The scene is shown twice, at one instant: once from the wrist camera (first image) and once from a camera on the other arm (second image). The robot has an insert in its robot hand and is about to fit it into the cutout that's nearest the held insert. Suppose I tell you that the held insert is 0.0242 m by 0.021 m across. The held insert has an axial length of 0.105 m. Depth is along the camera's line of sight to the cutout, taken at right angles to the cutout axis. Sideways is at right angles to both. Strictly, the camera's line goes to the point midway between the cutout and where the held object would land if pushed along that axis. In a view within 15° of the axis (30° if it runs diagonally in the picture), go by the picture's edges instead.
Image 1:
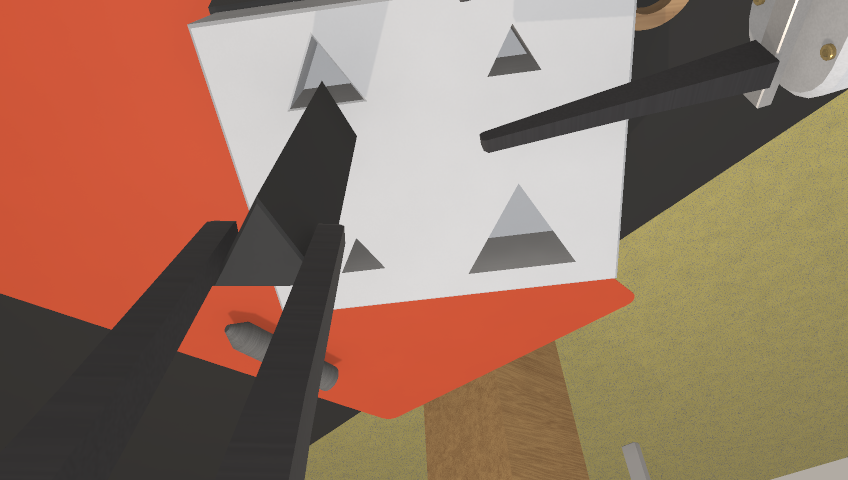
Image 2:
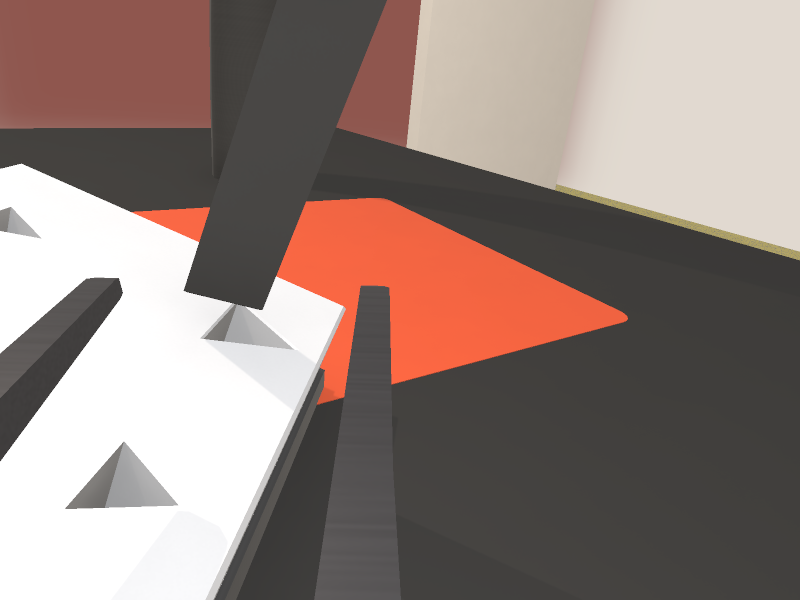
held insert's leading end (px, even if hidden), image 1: (324,117)
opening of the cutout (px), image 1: (321,82)
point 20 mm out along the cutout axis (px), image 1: (313,96)
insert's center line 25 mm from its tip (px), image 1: (315,137)
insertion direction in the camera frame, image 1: [-0.02, -0.51, 0.86]
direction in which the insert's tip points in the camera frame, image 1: [-0.05, -0.48, 0.88]
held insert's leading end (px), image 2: (224,290)
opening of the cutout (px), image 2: (247,327)
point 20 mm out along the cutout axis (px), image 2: (266,276)
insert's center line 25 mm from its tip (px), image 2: (248,223)
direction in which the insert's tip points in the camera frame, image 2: [-0.42, 0.80, 0.43]
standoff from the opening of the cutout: 9 mm
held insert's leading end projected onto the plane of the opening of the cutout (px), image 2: (216,314)
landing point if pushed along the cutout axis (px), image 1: (328,110)
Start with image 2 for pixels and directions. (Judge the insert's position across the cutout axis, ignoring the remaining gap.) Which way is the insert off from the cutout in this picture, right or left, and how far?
Left, 11 mm
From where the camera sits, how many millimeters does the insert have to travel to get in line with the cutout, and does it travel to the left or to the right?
11 mm, to the right
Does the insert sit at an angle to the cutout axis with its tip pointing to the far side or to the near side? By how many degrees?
2.3 degrees to the far side
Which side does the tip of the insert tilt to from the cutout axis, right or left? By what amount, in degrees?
1.0 degrees left
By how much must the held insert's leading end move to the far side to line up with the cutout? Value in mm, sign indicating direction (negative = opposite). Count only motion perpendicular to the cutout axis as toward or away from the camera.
-2
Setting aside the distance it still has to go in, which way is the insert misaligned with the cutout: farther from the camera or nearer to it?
Farther
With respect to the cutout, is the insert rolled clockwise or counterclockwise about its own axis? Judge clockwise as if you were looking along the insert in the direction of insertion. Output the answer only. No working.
clockwise
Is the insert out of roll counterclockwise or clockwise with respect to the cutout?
clockwise
